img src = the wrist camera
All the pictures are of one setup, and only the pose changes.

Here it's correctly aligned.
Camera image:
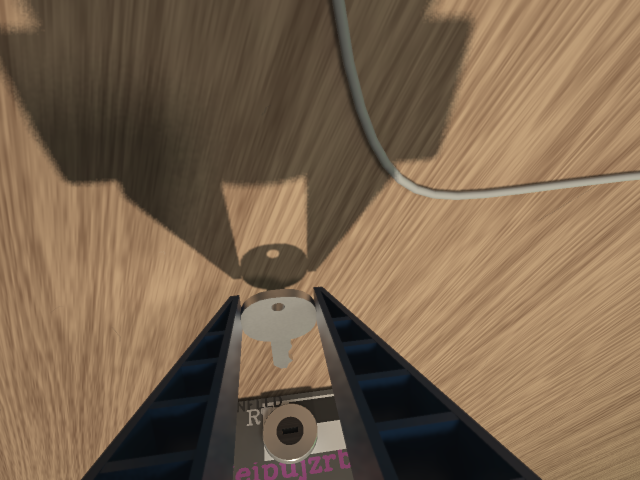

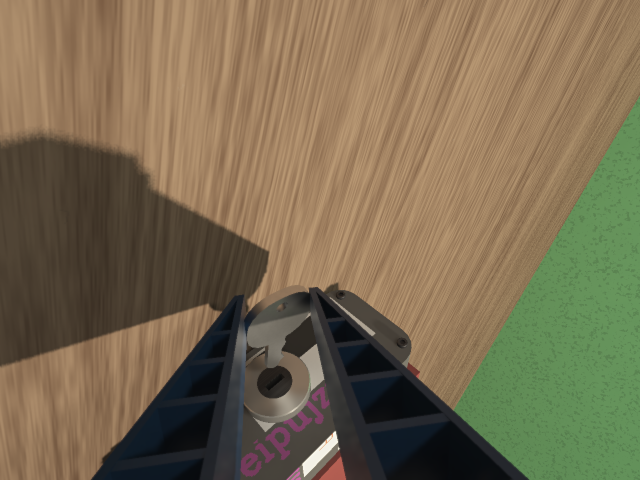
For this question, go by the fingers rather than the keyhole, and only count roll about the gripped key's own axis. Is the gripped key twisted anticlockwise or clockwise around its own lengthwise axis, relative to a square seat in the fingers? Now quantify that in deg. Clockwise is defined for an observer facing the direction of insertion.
anticlockwise, 27°
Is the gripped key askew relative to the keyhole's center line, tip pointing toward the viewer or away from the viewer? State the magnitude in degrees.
away, 5°
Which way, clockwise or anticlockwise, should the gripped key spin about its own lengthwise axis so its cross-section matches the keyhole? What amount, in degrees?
anticlockwise, 8°
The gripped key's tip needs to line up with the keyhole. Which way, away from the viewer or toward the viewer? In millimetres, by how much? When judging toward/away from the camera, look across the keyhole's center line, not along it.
toward, 4 mm
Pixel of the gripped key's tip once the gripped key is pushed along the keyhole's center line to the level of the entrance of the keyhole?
[275, 372]

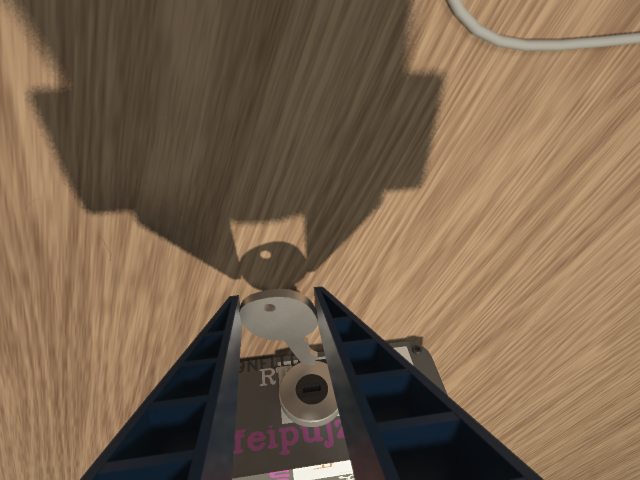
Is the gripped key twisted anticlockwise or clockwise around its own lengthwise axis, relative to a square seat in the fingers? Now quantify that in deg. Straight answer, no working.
clockwise, 10°
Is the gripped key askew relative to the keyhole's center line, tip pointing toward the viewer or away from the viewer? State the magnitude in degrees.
away, 4°
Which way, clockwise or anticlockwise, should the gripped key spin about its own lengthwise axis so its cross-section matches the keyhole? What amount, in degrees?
anticlockwise, 10°
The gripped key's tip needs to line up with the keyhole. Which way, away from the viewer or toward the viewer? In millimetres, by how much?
away, 1 mm
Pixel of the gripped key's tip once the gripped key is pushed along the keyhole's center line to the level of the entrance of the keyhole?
[313, 391]

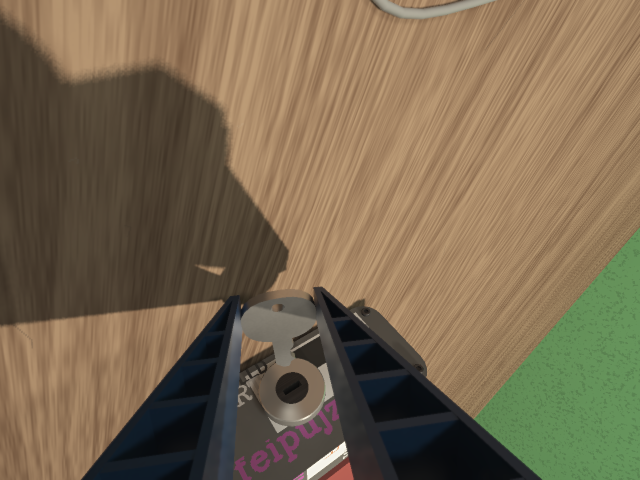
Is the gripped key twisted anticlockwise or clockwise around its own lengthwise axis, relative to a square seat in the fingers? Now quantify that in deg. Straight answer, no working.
anticlockwise, 4°
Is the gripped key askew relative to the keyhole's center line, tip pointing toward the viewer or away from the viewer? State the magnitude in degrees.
away, 2°
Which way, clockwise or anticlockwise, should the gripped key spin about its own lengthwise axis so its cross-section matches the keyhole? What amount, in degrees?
anticlockwise, 22°
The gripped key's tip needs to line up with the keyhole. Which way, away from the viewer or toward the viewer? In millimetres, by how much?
toward, 1 mm
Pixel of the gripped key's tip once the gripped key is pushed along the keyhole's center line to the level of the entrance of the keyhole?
[288, 384]
